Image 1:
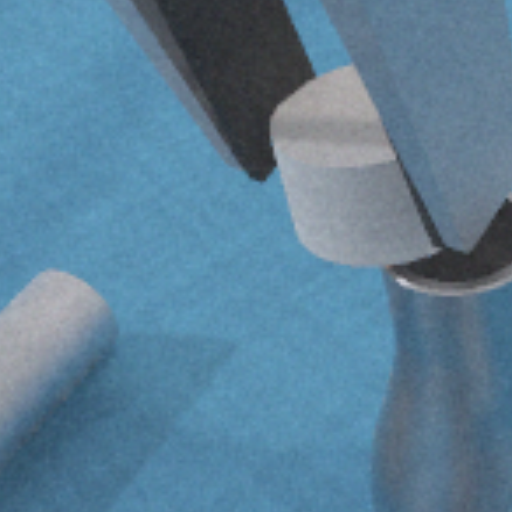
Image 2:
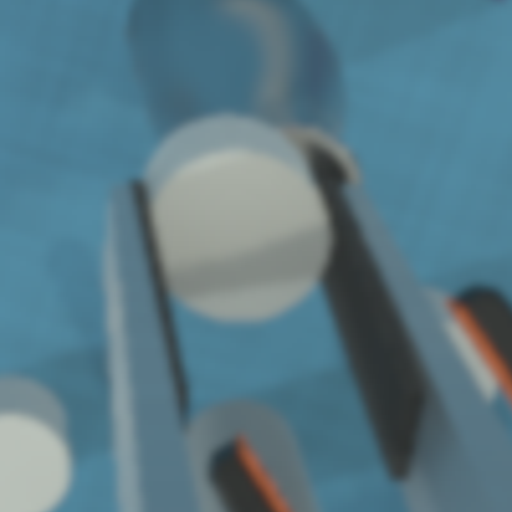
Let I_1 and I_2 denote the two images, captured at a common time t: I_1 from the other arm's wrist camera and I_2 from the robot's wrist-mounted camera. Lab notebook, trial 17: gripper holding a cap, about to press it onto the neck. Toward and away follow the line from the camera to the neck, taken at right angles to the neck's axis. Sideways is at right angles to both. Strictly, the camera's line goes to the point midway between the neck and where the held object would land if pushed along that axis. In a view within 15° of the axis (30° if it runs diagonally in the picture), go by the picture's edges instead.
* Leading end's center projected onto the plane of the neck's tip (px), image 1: (394, 213)
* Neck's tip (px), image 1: (462, 235)
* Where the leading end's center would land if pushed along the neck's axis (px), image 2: (226, 192)
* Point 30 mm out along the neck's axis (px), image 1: (426, 7)
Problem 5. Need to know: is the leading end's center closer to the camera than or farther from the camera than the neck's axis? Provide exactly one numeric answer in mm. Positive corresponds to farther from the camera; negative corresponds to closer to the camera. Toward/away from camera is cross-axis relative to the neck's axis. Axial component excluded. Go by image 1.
+6
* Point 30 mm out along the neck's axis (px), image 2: (348, 303)
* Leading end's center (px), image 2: (227, 195)
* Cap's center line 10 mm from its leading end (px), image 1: (377, 134)
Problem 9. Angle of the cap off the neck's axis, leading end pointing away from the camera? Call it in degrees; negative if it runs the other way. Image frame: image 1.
-4
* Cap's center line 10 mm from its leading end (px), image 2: (235, 225)
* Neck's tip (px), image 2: (294, 193)
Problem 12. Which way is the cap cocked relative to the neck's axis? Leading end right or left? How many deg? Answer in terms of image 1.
2° right
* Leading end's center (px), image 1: (393, 207)
